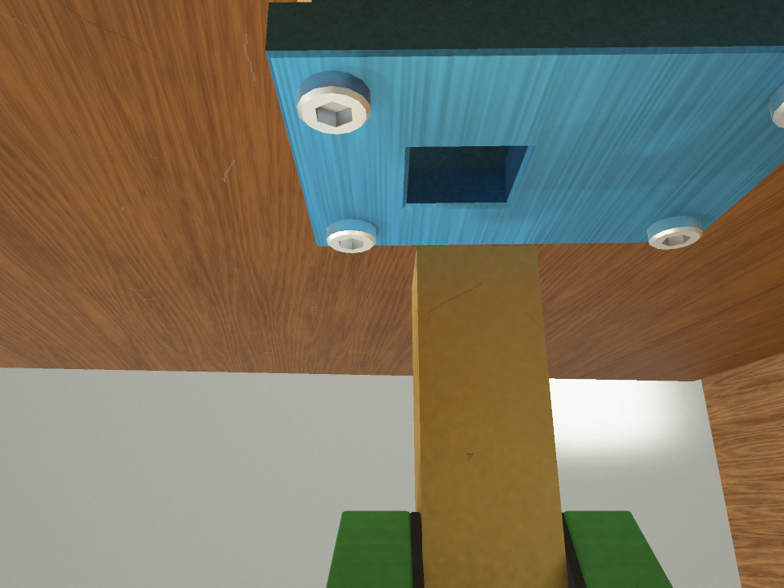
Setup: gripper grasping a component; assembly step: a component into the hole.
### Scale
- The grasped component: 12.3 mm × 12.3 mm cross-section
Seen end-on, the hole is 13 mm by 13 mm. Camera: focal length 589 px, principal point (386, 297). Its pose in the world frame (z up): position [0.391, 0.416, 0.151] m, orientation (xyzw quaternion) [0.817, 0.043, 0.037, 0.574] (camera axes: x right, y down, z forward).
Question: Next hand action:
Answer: It's lined up and straight, so push it straight in.
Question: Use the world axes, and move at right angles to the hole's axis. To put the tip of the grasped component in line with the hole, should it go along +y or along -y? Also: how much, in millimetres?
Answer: 0.1 mm -y
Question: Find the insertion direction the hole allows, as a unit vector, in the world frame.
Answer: [0.00, 0.00, -1.00]
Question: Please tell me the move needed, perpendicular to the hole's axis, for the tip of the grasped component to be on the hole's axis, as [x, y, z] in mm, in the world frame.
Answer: [0.0, -0.1, 0.0]
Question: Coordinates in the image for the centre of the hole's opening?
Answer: (462, 180)
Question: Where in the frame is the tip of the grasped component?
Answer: (468, 269)
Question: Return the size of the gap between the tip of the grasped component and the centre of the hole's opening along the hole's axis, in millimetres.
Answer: 11.4
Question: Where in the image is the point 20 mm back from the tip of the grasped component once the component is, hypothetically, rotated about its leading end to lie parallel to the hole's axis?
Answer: (480, 452)
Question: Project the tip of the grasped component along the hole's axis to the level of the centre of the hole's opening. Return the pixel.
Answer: (462, 180)
